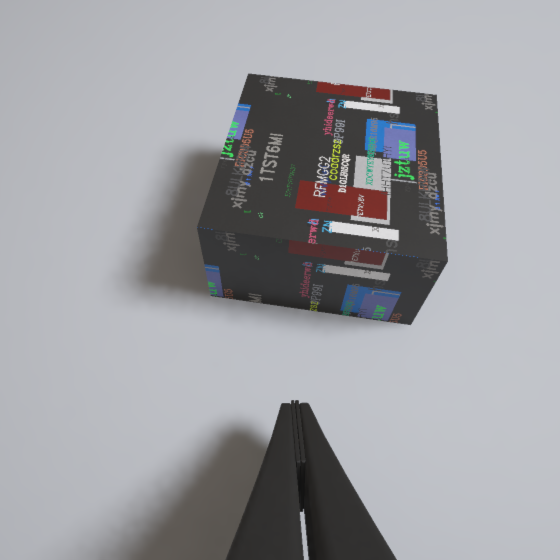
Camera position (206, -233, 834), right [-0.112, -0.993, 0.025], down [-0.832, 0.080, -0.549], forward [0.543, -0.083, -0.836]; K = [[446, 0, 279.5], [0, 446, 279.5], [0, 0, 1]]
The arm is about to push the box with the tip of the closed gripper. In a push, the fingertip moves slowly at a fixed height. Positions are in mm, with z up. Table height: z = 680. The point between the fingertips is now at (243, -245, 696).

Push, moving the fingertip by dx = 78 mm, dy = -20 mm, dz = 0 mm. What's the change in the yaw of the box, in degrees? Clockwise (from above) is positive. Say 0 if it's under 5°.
0
